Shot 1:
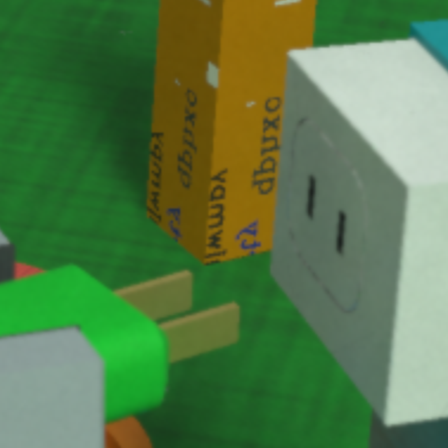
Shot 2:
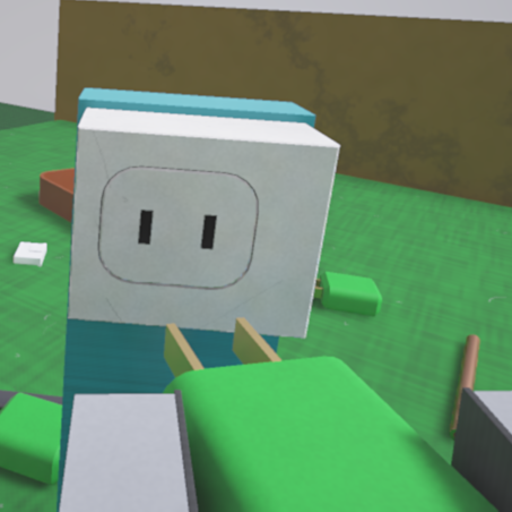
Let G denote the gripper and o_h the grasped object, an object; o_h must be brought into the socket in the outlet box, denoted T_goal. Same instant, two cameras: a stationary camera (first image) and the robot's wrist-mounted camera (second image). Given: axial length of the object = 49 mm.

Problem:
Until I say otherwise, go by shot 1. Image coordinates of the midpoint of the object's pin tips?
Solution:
(213, 305)

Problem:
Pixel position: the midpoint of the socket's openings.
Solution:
(325, 214)

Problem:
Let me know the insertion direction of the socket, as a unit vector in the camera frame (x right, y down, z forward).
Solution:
[0.92, -0.08, 0.39]

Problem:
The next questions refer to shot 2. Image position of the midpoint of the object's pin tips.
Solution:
(203, 335)

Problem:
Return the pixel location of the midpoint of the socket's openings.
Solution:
(177, 229)

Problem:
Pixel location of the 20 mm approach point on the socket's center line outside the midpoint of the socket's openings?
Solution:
(186, 272)

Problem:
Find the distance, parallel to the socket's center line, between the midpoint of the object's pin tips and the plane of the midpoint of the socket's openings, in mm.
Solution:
19.8 mm

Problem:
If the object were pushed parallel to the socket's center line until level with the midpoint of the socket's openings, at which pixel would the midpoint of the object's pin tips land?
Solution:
(191, 284)

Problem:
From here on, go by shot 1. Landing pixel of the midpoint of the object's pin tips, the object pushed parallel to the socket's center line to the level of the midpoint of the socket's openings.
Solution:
(329, 290)

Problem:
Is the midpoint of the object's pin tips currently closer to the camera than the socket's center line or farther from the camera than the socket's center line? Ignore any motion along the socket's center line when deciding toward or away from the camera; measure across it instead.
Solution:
Farther

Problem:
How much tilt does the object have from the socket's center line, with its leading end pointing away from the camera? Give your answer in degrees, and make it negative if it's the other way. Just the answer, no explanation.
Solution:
13

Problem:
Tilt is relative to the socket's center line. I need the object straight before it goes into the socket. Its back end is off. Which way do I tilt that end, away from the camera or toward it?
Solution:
Away from the camera.

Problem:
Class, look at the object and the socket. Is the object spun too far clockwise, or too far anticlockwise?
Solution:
anticlockwise

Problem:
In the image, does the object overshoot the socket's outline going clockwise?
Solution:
No.

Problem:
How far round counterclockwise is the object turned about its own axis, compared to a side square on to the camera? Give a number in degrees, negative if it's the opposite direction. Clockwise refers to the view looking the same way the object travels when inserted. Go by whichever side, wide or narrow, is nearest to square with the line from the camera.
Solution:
-33

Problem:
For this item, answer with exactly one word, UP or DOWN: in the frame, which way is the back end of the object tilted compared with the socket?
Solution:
DOWN
